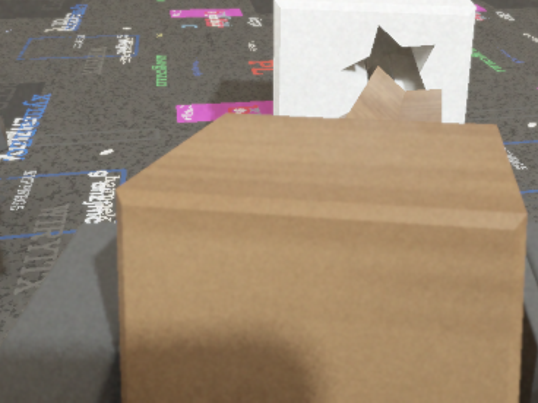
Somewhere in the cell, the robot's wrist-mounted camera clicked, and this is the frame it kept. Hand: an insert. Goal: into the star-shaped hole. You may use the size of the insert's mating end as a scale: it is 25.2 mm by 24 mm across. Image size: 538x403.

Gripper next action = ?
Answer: Tilt the insert's back end 6 degrees right and 12 degrees away from the camera, pivoting on its tip. Roll it 2 degrees clockwise, as seen from its back end. Shift the insert 2 mm right and 4 mm toward the camera. Then slide it straight in.
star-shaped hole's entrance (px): (391, 72)
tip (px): (394, 120)
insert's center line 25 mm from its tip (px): (386, 147)
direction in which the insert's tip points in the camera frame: [0.14, -0.12, 0.98]
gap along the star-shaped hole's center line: 23 mm
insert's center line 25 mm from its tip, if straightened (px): (404, 168)
